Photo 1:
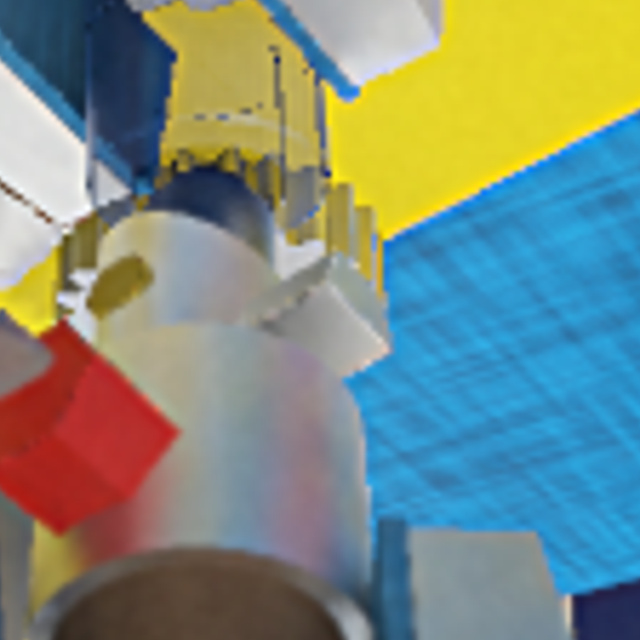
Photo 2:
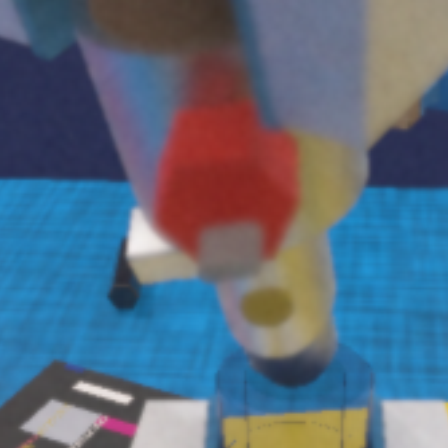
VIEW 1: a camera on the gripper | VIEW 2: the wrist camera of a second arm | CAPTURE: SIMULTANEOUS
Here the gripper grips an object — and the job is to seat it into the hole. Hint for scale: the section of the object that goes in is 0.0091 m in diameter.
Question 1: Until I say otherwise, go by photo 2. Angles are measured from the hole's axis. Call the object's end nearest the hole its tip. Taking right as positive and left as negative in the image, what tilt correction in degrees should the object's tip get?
-9°

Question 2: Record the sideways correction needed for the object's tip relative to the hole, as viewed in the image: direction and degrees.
Left, 9°

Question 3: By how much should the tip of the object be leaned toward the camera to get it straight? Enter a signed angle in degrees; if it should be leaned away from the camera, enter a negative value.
17°

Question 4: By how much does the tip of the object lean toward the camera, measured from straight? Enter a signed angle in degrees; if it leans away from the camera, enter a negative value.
-17°
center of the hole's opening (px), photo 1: [208, 190]
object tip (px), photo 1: [207, 206]
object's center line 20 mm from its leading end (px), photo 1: [203, 414]
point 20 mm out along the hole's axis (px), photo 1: [219, 459]
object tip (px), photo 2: [296, 363]
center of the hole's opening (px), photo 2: [295, 372]
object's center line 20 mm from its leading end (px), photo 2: [258, 205]
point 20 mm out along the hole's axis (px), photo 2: [295, 182]
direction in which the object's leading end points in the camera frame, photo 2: [0.16, 0.59, 0.79]
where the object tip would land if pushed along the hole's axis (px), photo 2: [296, 373]
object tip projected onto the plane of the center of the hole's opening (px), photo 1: [206, 190]
